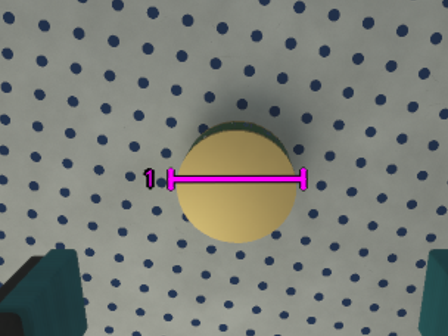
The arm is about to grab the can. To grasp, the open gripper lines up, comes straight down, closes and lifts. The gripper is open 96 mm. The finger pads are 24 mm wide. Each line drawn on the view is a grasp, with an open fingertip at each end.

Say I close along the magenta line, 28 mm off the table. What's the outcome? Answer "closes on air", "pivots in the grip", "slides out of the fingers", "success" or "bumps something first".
success
